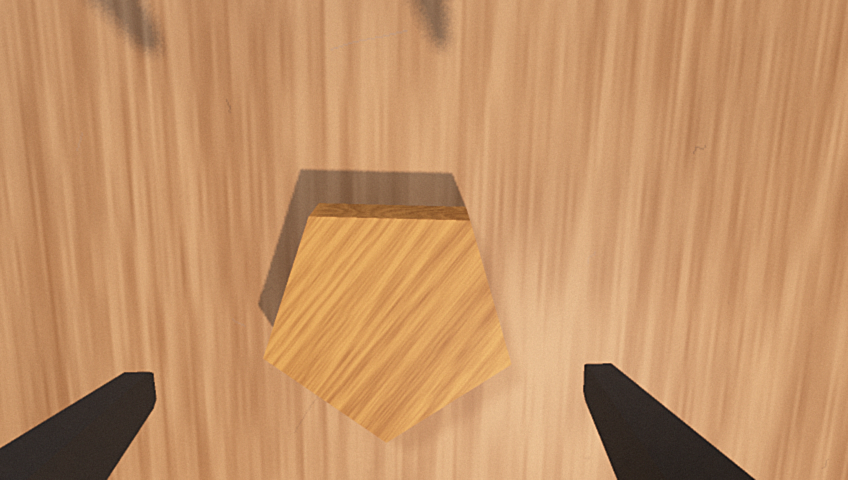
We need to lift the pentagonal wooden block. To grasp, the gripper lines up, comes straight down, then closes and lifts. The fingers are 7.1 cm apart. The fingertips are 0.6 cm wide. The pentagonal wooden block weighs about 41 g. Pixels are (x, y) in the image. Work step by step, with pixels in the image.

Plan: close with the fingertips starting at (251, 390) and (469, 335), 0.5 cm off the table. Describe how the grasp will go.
Way in: a finger hits the pentagonal wooden block at (474, 360).
Answer: A finger hits the pentagonal wooden block on the way in.
